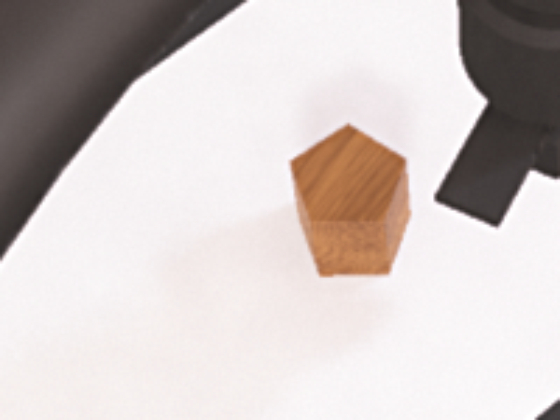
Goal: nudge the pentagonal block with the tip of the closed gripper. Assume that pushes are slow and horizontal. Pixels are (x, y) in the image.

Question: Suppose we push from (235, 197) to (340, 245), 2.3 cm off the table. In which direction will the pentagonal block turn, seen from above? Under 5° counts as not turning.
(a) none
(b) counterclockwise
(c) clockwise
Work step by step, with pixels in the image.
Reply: In the image, it goes mostly right.
The center of mass is at (351, 205).
The push's line passes below the center of mass.
Pushing right, below the center of mass, turns it counterclockwise.
Answer: b
